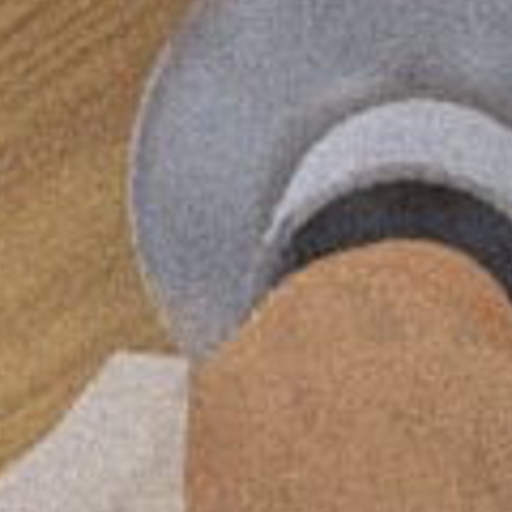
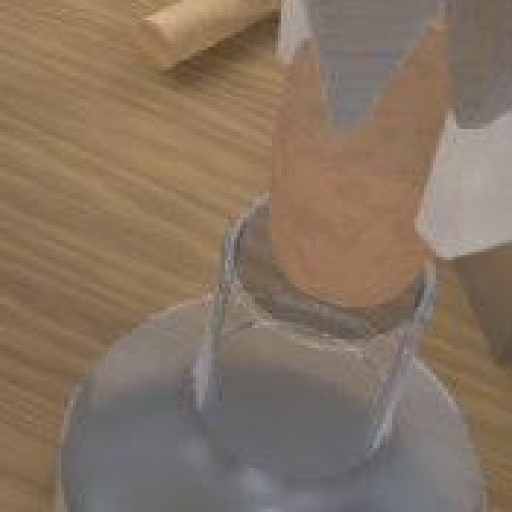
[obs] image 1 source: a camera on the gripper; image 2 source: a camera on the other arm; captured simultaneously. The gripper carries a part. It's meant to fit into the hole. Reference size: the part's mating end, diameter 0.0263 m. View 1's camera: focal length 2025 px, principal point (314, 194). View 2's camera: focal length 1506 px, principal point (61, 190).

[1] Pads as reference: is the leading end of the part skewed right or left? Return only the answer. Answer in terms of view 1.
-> right

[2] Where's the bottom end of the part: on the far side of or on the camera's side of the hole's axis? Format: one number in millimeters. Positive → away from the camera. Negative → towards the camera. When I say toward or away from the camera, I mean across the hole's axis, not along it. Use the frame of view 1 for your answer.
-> 1.7

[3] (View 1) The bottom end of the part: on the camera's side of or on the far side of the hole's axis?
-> far side

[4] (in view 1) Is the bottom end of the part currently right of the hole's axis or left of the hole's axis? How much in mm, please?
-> 0.3 mm right
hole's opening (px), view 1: (409, 323)
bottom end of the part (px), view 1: (408, 350)
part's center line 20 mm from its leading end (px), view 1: (380, 422)
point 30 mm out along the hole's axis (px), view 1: (393, 435)
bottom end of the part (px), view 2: (343, 246)
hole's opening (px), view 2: (329, 263)
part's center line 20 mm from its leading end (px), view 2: (378, 151)
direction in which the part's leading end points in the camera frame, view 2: [-0.08, 0.63, 0.77]
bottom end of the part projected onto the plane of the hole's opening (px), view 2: (339, 258)
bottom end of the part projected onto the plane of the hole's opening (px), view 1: (409, 342)

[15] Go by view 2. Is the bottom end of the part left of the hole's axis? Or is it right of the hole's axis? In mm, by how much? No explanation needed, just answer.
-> 1.1 mm right

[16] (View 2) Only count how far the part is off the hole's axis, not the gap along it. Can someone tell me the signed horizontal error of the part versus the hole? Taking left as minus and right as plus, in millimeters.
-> +1.1 mm
